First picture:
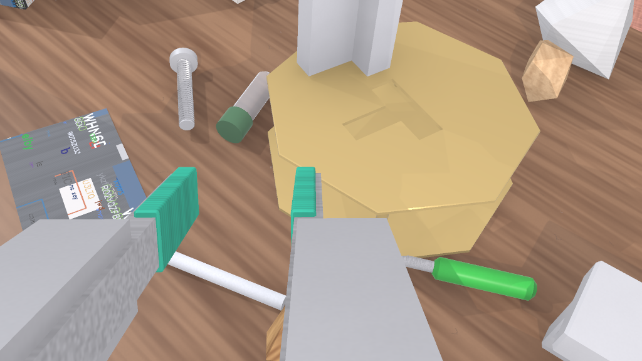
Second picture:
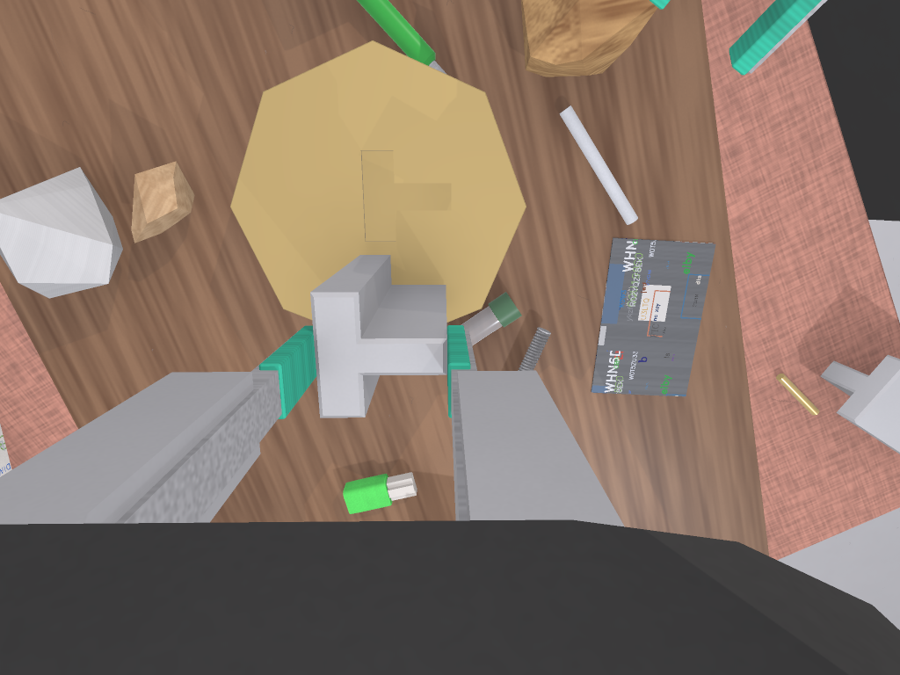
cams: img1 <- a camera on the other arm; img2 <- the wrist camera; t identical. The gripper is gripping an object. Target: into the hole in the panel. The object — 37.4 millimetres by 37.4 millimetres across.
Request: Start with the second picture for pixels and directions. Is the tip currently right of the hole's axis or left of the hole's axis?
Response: left

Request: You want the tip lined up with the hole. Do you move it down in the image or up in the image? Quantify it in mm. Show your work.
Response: Tip at [404, 296], hole at [407, 197]
Gap along the axis ≈ 0.3 mm
Pushed straight in, it lands at [404, 296]
Its miss has a component of 99.1 px down in the image
Scale that way ≈ 2.3 px/mm
Offset = 99.1 / 2.3 = 43.1 mm
=> up, 43.1 mm

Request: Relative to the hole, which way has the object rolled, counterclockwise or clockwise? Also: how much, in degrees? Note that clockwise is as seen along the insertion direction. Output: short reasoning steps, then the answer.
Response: Across its tip, its midline runs from [365, 296] to [443, 296]
Matched to the hole, that would run from [365, 296] to [443, 296]
So it's rolled about 0°
=> 0°
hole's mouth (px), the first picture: [383, 117]
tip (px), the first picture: [335, 59]
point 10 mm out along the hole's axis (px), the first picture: [387, 100]
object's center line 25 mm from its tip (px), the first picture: [340, 15]
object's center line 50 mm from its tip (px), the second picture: [393, 324]
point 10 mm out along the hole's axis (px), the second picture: [405, 197]
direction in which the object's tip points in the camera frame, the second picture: [-0.01, -0.28, 0.96]
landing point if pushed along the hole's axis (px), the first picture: [335, 59]
